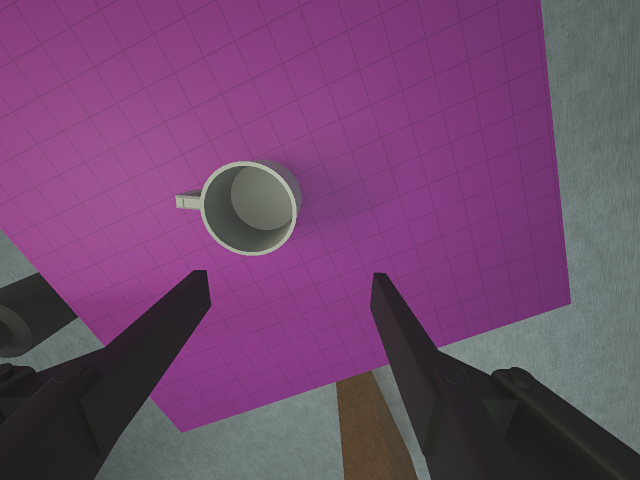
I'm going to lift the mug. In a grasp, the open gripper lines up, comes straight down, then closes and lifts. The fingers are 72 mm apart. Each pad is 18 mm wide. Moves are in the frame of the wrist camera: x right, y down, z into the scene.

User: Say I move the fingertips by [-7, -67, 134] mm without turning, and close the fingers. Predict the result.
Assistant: It's held firmly, and lifts cleanly.

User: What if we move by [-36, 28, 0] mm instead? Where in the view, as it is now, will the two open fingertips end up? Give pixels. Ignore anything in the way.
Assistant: [126, 352] and [290, 353]

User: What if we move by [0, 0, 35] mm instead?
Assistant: [236, 276] and [359, 278]

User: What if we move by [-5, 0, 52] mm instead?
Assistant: [236, 273] and [347, 274]
